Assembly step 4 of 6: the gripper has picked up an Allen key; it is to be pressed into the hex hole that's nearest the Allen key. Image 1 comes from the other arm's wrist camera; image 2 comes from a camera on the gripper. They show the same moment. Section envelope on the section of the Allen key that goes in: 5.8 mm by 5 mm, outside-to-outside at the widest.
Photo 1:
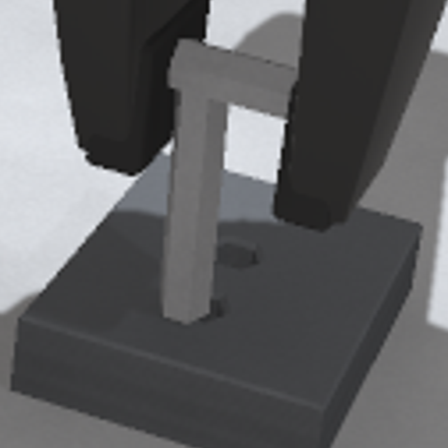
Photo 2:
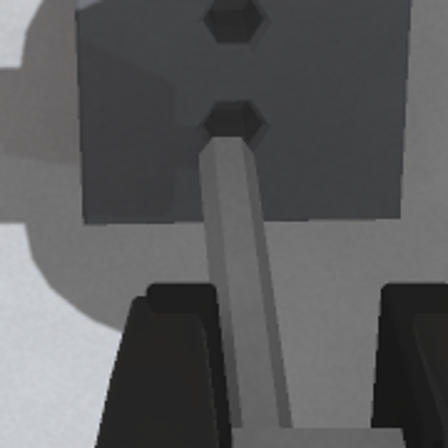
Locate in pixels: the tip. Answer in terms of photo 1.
(183,308)
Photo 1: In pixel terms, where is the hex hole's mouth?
(198,303)
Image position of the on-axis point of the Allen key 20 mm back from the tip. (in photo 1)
(197,159)
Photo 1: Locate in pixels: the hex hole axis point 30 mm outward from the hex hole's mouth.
(234,55)
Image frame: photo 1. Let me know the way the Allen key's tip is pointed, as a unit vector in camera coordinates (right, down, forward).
[-0.09, 0.88, 0.47]
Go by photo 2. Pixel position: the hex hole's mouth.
(233,128)
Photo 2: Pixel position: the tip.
(225,152)
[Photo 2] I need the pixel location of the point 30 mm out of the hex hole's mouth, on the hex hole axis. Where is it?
(270,376)
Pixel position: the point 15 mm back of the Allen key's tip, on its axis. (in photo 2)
(240,281)
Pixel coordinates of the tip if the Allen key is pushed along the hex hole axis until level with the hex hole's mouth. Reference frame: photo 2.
(225,149)
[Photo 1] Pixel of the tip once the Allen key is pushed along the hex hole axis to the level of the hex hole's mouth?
(183,312)
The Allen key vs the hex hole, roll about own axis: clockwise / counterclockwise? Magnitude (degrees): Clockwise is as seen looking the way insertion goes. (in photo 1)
1° clockwise
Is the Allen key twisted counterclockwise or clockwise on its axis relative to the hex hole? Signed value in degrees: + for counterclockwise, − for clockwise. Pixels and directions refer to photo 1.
-1
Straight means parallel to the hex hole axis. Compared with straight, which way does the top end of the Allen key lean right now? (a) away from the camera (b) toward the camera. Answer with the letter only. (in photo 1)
b
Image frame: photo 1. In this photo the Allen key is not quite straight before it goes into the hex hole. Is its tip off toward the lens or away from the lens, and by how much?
Away from the lens, 9°
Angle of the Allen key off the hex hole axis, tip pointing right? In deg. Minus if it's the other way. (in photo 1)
2
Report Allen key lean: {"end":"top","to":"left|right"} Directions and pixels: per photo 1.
{"end":"top","to":"left"}
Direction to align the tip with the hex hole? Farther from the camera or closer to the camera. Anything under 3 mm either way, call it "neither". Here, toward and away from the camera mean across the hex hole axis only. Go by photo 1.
neither
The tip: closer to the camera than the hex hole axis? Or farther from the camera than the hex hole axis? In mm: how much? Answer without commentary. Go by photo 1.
2 mm closer
